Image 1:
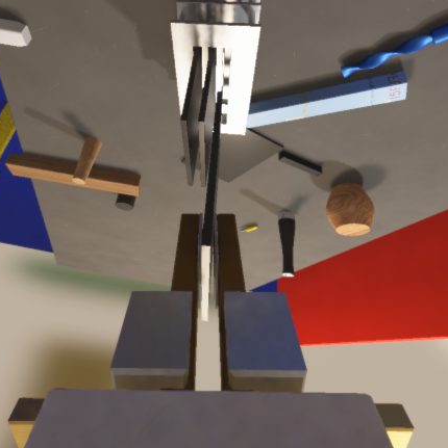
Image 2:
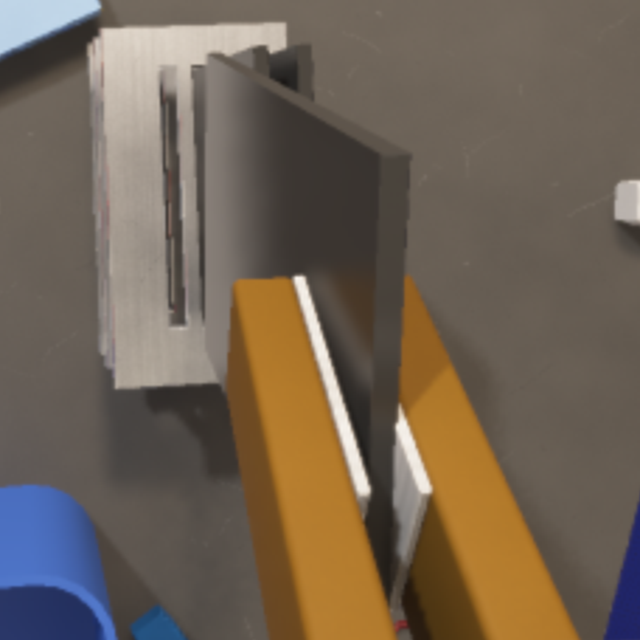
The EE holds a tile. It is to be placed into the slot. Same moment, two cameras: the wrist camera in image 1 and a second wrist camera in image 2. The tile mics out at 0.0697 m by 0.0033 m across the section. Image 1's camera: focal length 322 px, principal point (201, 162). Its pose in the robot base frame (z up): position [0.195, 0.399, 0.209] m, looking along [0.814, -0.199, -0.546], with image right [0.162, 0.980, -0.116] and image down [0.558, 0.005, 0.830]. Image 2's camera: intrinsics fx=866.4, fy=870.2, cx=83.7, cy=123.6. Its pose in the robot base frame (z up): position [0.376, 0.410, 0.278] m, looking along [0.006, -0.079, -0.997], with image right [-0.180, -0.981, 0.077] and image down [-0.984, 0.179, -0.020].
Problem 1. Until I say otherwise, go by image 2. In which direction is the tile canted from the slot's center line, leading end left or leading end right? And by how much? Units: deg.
right, 1°
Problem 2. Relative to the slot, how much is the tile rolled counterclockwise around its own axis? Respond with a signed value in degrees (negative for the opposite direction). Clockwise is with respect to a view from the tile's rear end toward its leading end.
0
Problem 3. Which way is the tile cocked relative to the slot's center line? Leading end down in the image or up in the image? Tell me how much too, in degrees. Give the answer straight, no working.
up, 12°
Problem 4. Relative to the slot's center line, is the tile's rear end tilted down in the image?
yes
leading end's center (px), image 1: (217, 138)
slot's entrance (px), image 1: (224, 91)
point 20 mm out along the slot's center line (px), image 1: (222, 112)
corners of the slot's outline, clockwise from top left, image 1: (223, 48), (231, 48), (226, 124), (220, 124)
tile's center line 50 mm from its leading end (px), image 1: (212, 200)
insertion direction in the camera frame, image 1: [0.12, -0.83, 0.55]
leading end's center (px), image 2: (212, 206)
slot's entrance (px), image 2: (173, 197)
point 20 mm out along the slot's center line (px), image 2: (187, 202)
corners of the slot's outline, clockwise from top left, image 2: (159, 67), (177, 67), (188, 327), (170, 328)
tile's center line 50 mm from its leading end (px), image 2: (271, 290)
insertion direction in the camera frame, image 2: [-0.08, 0.02, 1.00]
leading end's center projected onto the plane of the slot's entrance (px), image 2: (178, 195)
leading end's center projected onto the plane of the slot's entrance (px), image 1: (223, 91)
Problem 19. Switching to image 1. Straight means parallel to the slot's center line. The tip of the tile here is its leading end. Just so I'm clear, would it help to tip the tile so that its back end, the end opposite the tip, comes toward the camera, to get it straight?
No
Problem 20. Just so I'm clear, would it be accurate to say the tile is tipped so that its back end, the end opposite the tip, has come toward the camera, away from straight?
Yes
